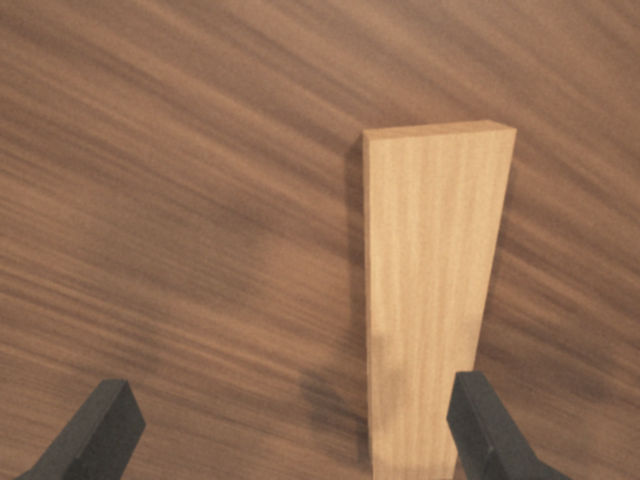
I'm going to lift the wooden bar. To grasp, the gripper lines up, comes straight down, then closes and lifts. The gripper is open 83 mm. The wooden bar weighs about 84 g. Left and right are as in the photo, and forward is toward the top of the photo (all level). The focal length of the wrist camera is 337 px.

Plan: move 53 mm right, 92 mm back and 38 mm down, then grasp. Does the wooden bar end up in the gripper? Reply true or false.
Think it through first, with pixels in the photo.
Open fingertips: (328, 458) and (497, 455)
Their height above the table: 22 mm
Way in: clear.
Between the pads: nothing. They close 3 mm short of it.
Answer: false

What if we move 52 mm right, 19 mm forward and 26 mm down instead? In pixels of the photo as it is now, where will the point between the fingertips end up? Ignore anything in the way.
(464, 284)

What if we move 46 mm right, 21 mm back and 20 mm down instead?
(431, 388)

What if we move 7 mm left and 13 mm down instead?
(274, 359)

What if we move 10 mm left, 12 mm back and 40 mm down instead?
(276, 328)
